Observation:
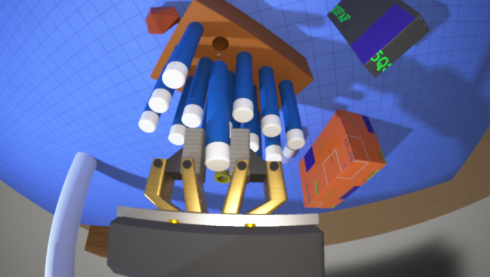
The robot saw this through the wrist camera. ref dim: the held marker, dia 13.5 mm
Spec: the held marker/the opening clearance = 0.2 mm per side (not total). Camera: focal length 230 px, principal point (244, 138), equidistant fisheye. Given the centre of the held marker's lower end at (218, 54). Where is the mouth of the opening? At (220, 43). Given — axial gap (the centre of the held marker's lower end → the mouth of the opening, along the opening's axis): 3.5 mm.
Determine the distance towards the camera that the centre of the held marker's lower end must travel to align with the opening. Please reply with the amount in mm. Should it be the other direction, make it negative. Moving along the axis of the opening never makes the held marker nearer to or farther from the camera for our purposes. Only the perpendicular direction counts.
+8

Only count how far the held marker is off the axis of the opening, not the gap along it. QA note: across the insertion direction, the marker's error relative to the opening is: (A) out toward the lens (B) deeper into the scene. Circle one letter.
B

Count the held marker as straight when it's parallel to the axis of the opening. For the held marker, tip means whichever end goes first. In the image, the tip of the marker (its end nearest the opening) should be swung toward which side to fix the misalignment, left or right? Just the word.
right
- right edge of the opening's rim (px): (228, 45)
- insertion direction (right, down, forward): [0.01, -0.77, 0.63]
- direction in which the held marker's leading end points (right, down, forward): [-0.08, -0.78, 0.63]
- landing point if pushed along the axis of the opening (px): (219, 52)
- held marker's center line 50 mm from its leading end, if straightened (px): (211, 90)
